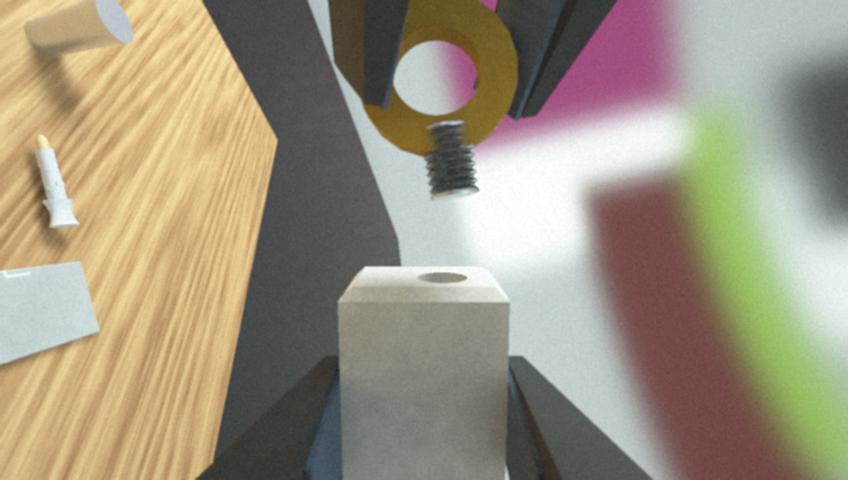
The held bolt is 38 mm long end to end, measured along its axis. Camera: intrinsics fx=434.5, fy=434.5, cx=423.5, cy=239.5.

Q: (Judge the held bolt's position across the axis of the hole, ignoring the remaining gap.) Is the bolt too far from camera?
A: No

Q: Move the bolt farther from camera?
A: Yes

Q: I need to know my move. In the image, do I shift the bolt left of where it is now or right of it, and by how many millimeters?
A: Left of it, 2.4 mm

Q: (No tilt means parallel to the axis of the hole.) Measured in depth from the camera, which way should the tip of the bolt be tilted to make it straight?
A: Away from the camera

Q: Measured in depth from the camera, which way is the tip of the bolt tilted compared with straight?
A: Toward the camera

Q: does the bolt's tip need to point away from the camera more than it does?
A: yes

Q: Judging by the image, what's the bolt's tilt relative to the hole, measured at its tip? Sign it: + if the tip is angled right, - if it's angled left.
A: 9.6°

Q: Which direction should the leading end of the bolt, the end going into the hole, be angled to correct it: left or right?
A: left

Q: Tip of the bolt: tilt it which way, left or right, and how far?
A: 9.6° to the left
